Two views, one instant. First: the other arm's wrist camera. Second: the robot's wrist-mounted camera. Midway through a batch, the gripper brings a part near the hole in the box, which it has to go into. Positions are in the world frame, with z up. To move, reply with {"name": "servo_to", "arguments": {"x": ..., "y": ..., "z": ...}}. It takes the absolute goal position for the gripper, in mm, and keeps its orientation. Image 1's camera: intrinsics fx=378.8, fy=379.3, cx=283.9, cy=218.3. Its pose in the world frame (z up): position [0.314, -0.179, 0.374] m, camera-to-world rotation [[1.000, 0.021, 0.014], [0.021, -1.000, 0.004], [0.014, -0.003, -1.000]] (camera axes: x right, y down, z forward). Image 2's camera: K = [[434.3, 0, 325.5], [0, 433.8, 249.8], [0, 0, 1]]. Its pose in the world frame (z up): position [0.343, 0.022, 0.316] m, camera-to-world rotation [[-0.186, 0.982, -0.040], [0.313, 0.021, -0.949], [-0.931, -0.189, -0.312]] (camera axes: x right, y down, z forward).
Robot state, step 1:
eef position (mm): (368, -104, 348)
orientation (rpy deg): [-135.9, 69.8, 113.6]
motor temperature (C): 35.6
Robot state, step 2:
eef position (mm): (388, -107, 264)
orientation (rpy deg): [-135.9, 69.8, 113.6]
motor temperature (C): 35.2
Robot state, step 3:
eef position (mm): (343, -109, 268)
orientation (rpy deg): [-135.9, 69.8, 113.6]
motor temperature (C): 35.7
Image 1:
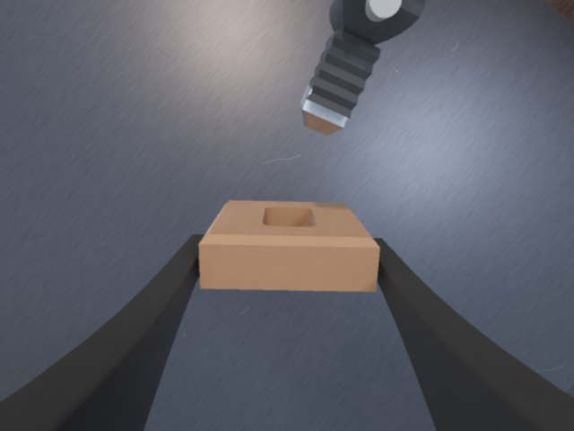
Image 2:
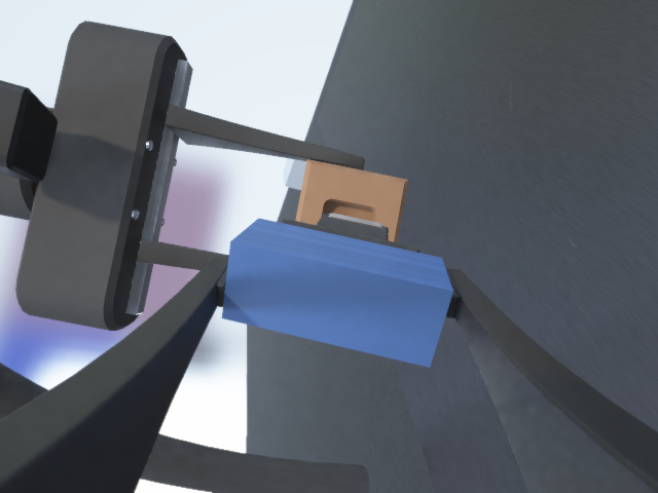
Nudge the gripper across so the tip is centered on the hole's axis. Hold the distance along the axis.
{"name": "servo_to", "arguments": {"x": 335, "y": -109, "z": 268}}
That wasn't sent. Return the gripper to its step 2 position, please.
{"name": "servo_to", "arguments": {"x": 388, "y": -107, "z": 264}}
